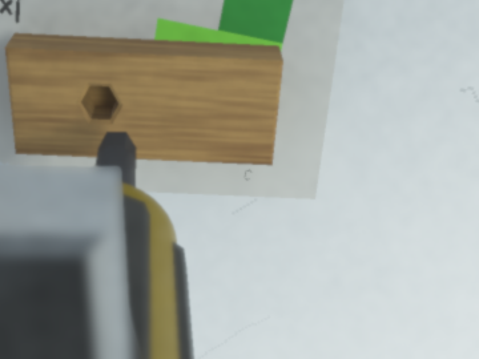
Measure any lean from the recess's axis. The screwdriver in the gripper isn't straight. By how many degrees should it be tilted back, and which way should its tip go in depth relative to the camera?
2.8°, tip toward the camera

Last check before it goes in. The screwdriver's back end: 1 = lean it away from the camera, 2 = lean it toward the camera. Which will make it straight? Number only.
1

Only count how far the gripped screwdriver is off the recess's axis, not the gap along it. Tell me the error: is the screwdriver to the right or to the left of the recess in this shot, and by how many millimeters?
To the right, 5.5 millimeters

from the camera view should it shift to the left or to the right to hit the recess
to the left

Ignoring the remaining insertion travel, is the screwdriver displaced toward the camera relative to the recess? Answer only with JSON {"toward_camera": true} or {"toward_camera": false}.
{"toward_camera": false}

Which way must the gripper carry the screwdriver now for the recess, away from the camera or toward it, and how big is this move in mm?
Toward the camera, 2.5 mm.
